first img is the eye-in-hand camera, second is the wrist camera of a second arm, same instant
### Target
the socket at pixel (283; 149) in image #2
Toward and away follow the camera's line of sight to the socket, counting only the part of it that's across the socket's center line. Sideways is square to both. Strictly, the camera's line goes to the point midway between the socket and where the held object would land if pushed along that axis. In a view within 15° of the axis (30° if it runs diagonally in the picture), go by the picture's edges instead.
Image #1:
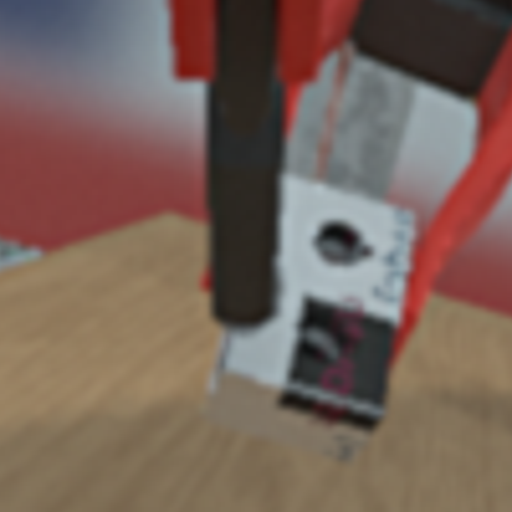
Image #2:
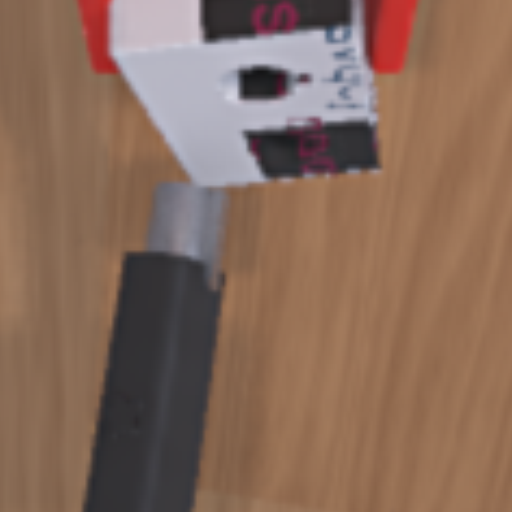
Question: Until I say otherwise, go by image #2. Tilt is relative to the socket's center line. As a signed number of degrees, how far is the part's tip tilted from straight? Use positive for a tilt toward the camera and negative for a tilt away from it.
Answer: +8°
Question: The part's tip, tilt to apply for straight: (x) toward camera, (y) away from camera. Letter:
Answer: y
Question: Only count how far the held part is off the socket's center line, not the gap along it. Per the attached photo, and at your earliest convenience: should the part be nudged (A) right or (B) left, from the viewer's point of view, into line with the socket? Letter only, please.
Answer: A
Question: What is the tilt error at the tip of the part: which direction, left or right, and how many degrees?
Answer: Right, 9°
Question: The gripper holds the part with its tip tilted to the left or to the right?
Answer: The tip is tilted to the right.
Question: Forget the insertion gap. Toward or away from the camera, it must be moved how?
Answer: Toward the camera
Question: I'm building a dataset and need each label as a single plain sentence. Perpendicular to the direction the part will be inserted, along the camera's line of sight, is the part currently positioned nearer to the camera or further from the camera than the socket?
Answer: It is positioned further from the camera.
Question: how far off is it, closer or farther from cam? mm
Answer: farther, 4.4 mm
